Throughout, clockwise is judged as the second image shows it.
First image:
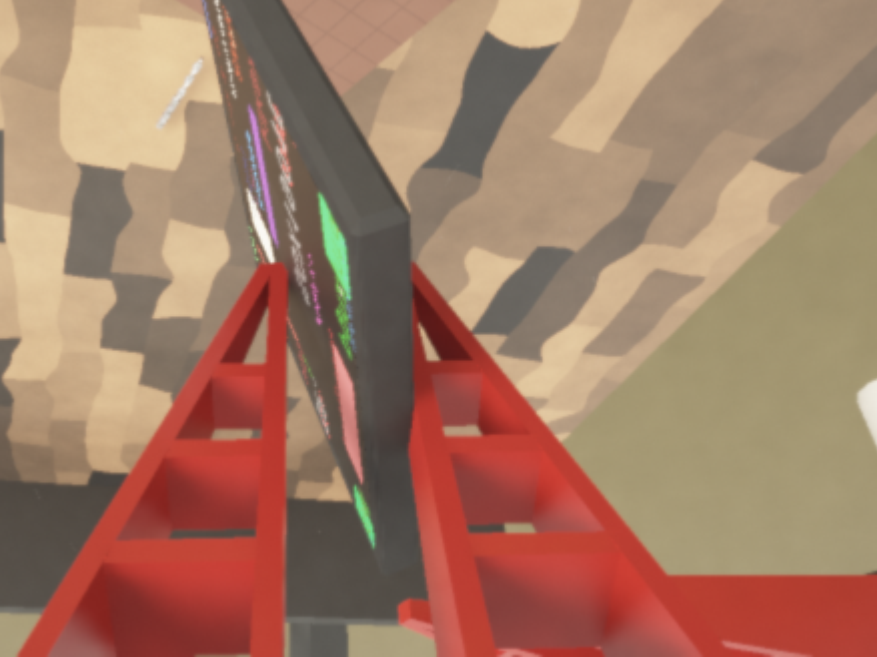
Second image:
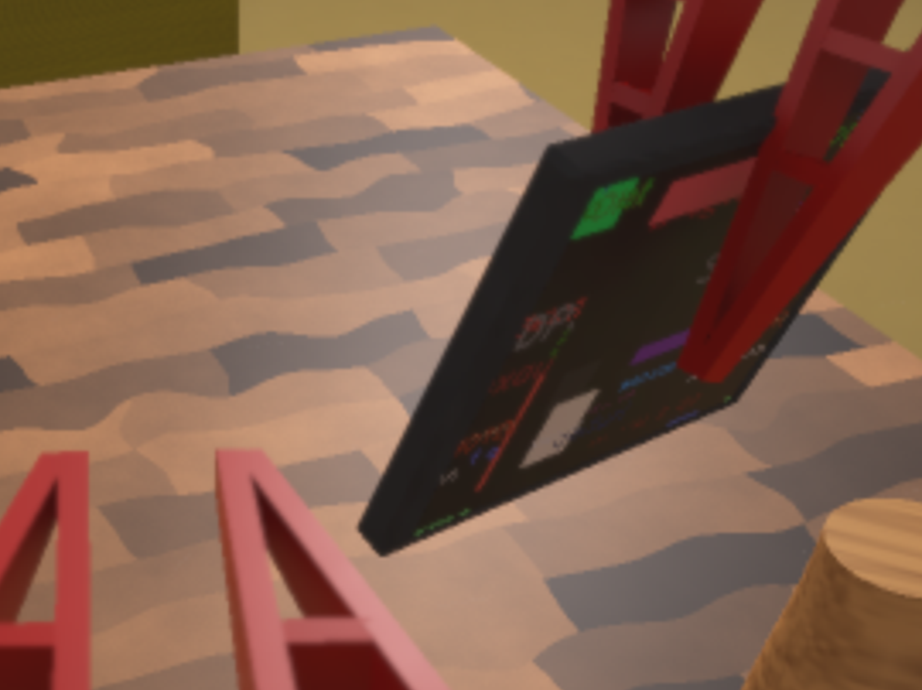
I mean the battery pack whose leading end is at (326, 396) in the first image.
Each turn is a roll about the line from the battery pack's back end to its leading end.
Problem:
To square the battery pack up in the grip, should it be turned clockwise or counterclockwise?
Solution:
Counterclockwise
